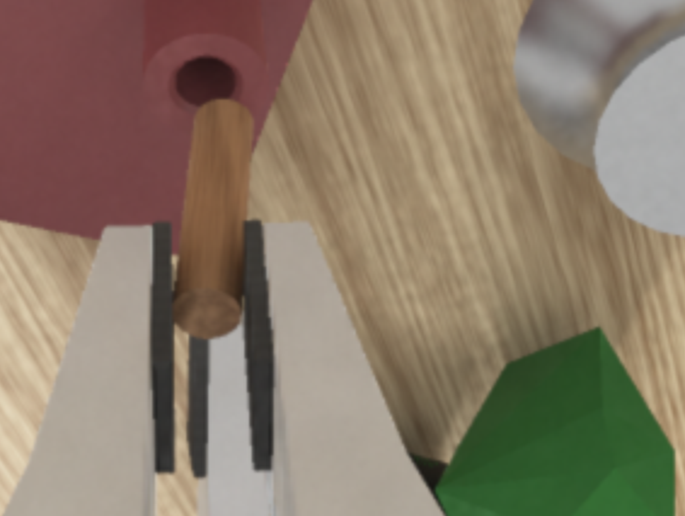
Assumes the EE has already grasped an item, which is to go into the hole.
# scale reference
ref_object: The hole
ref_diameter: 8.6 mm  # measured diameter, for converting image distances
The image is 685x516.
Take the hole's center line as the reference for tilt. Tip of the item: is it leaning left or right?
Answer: Right.

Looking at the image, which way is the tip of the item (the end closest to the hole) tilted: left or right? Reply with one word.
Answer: right

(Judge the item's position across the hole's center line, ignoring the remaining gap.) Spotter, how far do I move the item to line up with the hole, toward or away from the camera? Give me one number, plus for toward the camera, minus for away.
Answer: +6.2 mm

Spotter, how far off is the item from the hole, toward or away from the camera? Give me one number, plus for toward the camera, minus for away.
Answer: -6.2 mm

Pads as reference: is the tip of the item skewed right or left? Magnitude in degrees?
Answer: right, 5°
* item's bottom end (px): (223, 123)
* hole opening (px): (205, 86)
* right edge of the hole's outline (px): (236, 84)
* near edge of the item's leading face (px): (222, 99)
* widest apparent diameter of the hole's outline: 62 px
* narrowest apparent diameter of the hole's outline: 50 px
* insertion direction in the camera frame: [-0.03, -0.57, 0.82]

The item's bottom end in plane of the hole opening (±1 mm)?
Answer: yes
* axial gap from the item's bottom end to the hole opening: 0.5 mm
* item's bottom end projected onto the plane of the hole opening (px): (223, 120)
